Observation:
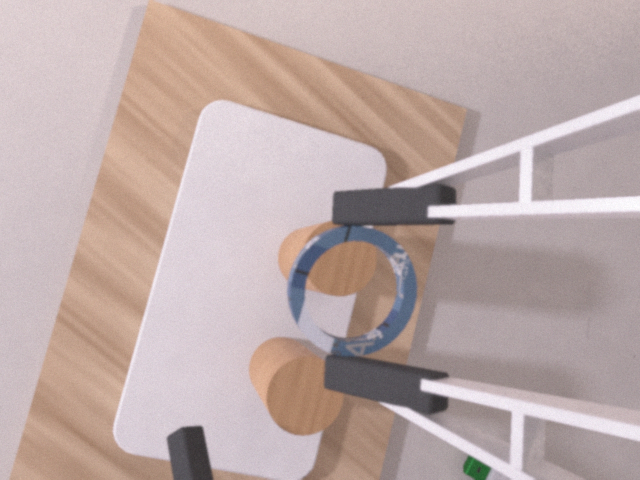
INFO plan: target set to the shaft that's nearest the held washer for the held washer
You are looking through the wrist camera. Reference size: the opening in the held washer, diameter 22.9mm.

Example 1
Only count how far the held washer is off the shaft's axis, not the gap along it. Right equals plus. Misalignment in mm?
-7 mm
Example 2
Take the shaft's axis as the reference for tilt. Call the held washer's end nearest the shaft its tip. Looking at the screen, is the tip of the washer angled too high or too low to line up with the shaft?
Too high
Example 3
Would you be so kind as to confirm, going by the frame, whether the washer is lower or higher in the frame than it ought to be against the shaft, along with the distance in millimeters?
Lower, 7 mm
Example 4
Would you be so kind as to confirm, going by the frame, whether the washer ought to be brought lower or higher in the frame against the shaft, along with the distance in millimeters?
Higher, 7 mm
